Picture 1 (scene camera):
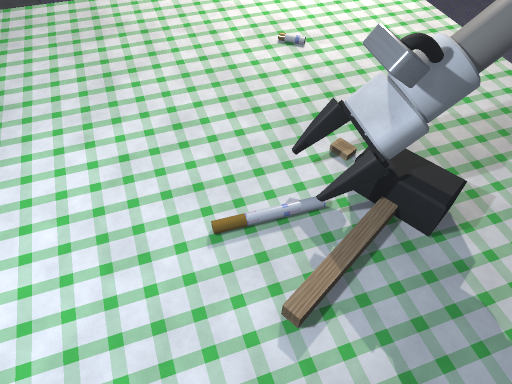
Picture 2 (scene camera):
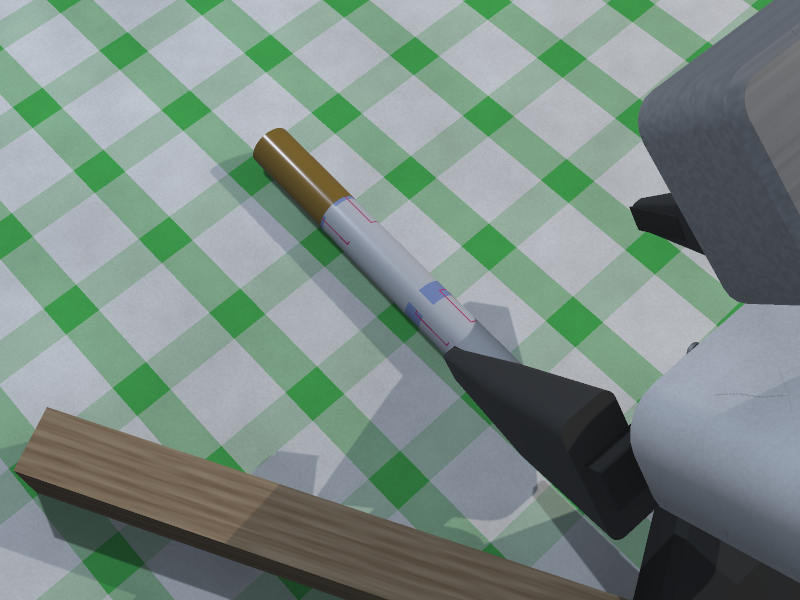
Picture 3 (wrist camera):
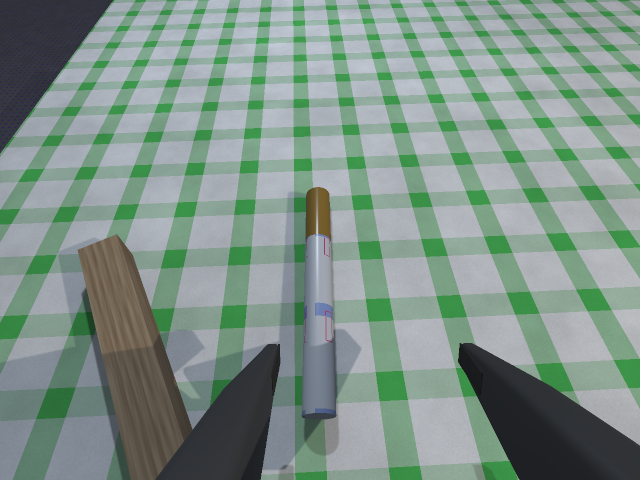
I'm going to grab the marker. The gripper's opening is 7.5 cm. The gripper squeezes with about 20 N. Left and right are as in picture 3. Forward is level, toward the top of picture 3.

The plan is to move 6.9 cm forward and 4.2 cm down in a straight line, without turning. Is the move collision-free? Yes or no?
No
